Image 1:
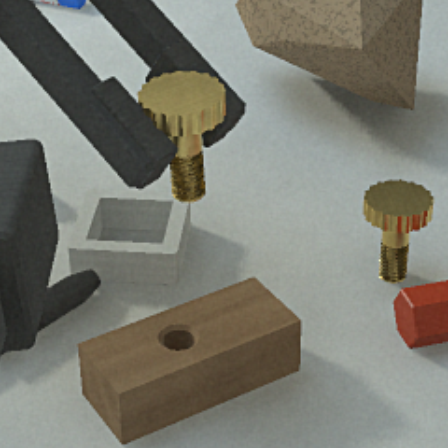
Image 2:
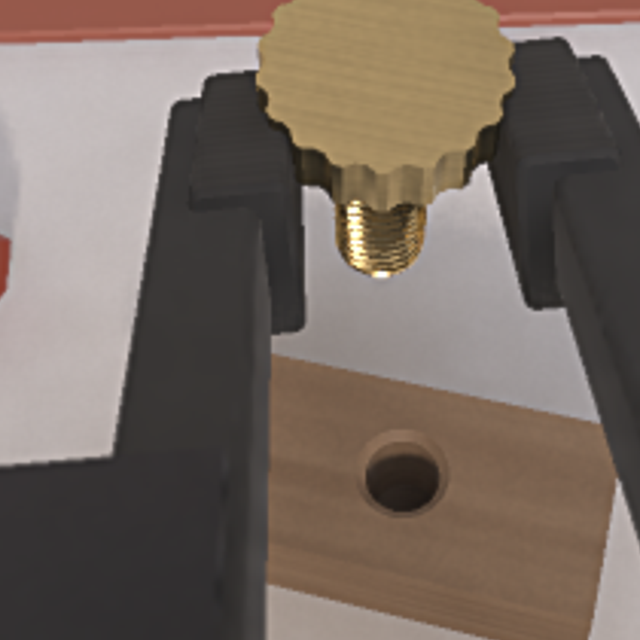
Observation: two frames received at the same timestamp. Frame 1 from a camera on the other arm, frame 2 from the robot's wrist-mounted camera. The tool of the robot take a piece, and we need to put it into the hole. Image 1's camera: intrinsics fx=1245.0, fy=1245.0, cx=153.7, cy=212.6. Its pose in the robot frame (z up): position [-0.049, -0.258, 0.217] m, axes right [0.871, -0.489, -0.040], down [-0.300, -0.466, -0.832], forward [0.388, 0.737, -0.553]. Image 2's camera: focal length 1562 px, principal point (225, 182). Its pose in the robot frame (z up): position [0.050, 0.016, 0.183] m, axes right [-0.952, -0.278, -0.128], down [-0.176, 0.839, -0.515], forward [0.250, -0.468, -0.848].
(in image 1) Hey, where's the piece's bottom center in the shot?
(189, 193)
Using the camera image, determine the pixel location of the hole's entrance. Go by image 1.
(178, 337)
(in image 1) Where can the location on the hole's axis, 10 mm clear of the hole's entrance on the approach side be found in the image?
(177, 305)
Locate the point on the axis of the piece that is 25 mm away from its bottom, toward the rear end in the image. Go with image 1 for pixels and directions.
(181, 100)
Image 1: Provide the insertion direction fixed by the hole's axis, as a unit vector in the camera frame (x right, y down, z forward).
[0.04, 0.83, 0.55]
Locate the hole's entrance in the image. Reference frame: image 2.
(402, 473)
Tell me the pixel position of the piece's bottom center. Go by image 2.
(379, 239)
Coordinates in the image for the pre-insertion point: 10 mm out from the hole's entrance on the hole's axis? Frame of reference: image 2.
(399, 439)
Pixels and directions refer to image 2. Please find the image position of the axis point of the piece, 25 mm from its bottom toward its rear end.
(384, 77)
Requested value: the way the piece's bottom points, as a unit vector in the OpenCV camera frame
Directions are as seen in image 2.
[0.07, 0.52, 0.85]
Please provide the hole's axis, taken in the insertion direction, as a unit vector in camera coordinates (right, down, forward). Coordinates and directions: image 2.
[0.13, 0.51, 0.85]
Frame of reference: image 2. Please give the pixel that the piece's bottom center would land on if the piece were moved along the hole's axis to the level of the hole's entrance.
(397, 432)
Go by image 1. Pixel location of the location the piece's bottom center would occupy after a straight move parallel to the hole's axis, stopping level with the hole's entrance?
(193, 344)
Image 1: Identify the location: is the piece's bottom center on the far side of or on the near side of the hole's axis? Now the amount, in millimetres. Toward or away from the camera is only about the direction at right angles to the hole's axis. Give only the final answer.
near side, 3.2 mm
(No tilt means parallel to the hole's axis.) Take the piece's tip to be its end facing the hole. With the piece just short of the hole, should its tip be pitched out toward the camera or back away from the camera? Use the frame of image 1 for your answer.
Out toward the camera
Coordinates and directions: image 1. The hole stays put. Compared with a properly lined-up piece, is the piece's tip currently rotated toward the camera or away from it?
The tip is rotated 2° away from the camera.
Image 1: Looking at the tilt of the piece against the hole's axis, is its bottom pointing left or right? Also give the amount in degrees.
right, 2°
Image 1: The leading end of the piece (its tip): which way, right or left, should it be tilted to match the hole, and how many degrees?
Left, 2°
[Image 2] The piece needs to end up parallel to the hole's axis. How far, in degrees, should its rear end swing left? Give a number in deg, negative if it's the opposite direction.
3
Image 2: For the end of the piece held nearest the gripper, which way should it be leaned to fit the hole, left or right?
left
